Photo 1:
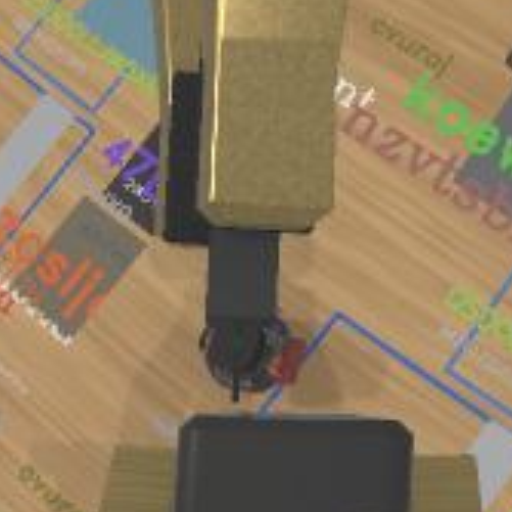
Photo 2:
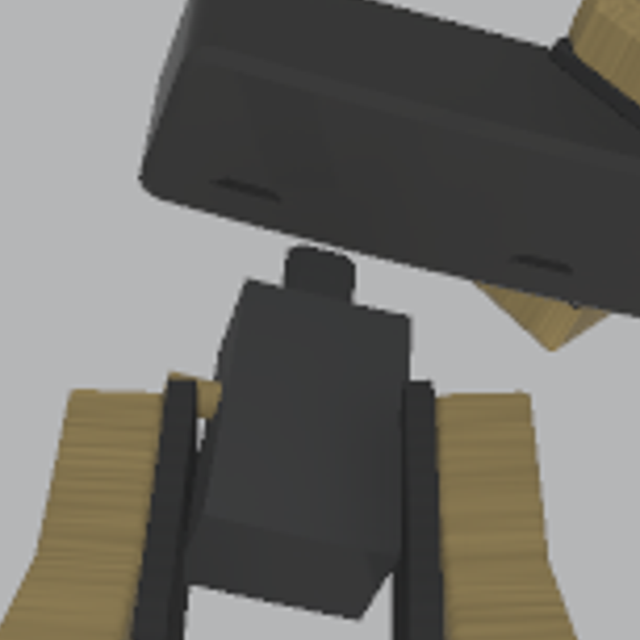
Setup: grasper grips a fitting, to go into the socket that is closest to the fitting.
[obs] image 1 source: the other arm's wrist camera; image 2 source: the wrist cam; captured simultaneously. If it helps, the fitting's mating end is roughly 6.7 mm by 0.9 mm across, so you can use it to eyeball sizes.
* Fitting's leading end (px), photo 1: (234, 402)
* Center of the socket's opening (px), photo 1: (267, 412)
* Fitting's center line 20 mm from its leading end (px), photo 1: (243, 255)
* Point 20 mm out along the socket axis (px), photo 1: (274, 272)
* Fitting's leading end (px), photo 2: (323, 252)
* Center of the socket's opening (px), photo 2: (248, 189)
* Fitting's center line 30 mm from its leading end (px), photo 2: (293, 501)
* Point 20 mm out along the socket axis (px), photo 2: (230, 344)
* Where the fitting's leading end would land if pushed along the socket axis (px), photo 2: (323, 243)
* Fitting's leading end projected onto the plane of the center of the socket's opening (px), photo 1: (234, 411)
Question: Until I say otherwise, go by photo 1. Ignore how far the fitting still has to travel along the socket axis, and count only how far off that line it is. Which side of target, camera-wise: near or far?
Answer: Near.
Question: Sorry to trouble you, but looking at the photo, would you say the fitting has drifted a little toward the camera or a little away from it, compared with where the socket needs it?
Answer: toward
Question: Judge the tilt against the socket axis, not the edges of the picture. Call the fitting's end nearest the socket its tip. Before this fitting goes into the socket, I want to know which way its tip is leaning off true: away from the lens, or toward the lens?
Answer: Toward the lens
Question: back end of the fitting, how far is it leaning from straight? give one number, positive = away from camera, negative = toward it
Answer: +2°
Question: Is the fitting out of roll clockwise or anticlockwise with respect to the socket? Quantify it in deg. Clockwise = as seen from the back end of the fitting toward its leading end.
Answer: Anticlockwise, 3°
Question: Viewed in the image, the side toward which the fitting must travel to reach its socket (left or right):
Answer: Right
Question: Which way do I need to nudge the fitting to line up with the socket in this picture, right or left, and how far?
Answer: Right, 4 mm
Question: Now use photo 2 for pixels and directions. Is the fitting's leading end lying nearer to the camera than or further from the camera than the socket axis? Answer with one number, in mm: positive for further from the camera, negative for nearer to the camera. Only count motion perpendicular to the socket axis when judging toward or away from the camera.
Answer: 6
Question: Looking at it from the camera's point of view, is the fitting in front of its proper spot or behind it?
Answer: behind
